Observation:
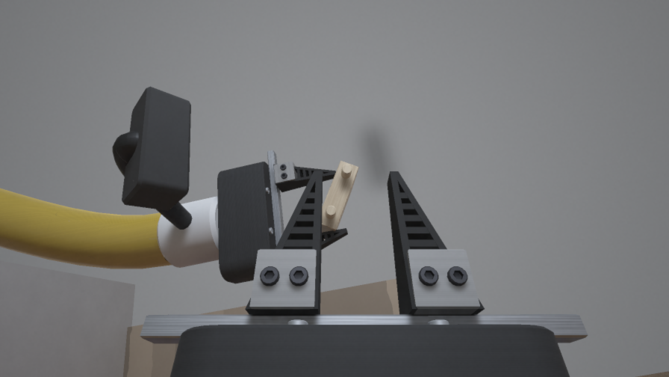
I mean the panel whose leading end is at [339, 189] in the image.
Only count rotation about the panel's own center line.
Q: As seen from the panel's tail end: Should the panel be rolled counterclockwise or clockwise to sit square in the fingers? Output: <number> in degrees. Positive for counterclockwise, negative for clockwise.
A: -29
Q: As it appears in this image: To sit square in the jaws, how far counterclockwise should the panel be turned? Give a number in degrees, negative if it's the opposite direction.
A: 29
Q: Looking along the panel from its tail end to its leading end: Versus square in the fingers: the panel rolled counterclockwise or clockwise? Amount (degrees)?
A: 29 degrees counterclockwise
